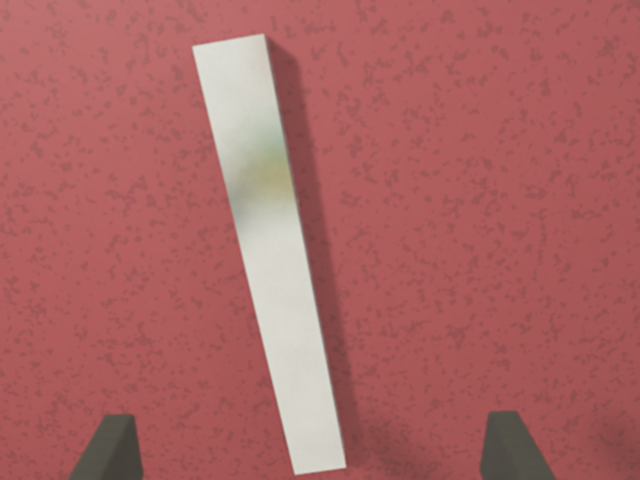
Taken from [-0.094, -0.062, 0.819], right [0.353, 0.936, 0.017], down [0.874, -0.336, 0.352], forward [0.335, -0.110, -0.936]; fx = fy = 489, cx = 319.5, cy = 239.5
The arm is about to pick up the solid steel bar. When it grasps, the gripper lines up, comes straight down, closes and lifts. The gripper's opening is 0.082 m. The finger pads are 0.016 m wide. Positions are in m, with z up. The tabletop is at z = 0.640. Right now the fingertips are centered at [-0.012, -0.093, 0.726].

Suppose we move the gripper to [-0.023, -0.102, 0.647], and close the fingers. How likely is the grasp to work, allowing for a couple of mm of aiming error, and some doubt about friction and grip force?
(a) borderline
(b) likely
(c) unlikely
b

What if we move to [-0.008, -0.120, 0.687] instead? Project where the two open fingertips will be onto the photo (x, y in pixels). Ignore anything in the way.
[110, 390] and [365, 388]

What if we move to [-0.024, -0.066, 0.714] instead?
[232, 341] and [562, 339]
